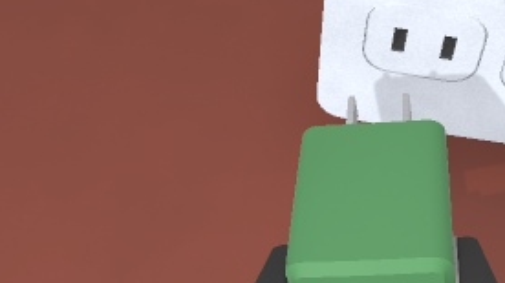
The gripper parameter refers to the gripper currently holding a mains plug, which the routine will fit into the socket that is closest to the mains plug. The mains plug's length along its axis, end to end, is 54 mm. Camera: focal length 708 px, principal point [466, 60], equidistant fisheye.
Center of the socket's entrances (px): [423, 44]
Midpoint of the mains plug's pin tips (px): [380, 103]
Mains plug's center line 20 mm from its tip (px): [377, 166]
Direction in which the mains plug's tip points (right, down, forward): [-0.06, -0.64, 0.77]
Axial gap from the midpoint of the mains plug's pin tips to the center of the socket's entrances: 20.8 mm
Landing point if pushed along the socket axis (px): [389, 42]
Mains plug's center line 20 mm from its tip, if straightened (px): [370, 171]

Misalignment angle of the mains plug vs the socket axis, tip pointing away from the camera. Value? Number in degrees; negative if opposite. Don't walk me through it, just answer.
6

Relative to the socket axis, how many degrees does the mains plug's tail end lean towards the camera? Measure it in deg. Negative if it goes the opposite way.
6

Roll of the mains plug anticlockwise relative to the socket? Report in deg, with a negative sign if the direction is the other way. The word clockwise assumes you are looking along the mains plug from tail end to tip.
13

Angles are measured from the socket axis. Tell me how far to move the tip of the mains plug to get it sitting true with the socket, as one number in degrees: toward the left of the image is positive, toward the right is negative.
-5°
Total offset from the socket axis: 8.8 mm
